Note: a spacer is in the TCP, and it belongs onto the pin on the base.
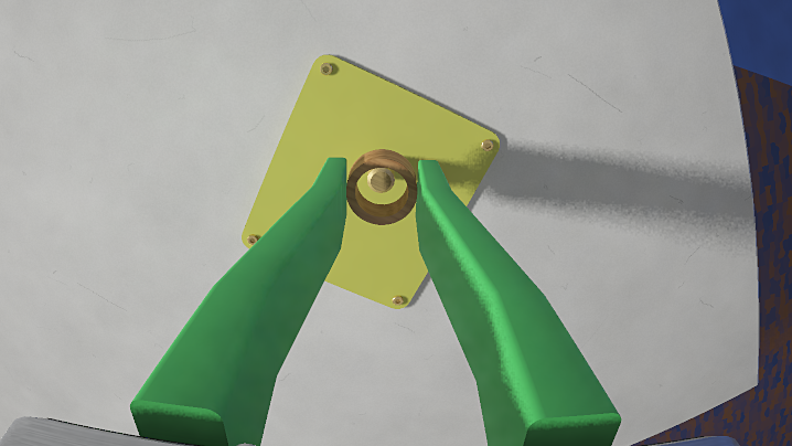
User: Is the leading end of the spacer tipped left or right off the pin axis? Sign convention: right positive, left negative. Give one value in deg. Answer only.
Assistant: 0.2
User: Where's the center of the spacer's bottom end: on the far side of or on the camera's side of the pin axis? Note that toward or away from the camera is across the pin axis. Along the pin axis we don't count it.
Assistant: camera's side
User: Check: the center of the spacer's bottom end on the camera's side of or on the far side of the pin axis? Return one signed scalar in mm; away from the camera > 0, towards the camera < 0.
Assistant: -2.8
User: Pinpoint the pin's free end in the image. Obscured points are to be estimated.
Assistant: (380, 181)
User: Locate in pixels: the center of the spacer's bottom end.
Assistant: (382, 181)
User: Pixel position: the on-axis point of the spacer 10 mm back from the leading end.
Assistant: (381, 191)
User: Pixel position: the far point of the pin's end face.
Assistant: (380, 191)
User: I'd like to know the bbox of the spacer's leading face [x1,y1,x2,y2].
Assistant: [348, 148, 416, 212]
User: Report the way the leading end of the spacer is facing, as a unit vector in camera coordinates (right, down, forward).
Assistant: [0.01, -0.38, 0.92]
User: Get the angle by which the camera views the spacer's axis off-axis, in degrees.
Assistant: 21.3°
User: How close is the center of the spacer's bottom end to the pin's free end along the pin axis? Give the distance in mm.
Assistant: 6.8 mm
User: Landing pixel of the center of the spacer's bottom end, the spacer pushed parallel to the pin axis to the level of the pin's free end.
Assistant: (382, 174)
